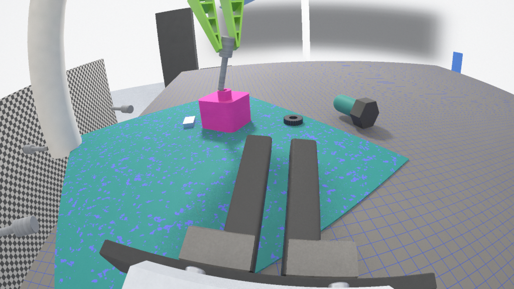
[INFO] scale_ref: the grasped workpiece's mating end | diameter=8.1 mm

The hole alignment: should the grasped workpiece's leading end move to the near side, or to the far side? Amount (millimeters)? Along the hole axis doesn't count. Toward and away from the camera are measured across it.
Can't tell exactly from this view: probably between 9.0 mm to the near side and 16.0 mm to the far side. I'd look again from closer, or from another side.

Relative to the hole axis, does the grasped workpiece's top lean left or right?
right

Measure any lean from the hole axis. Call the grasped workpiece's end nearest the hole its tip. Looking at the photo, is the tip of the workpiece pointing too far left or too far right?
It's pointing too far left.
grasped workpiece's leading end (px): x=220, y=89
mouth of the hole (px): x=224, y=90
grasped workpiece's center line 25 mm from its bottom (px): x=223, y=72
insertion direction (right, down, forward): [0.06, 0.89, 0.45]
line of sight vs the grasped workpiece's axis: 71°
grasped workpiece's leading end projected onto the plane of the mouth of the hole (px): x=220, y=90
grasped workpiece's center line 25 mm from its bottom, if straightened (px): x=218, y=71
